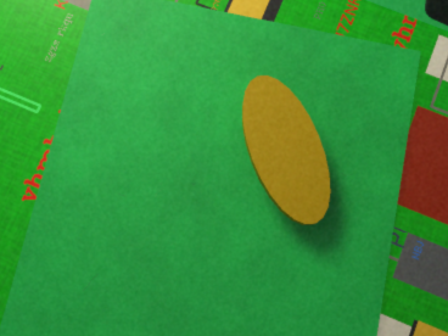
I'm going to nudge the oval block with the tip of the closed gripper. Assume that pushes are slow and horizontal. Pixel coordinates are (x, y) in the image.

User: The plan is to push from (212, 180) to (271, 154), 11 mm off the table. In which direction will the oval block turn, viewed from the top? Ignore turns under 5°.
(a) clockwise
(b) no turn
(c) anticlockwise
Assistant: b

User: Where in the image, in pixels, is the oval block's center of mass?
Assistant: (284, 149)

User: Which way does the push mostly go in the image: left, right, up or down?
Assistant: right
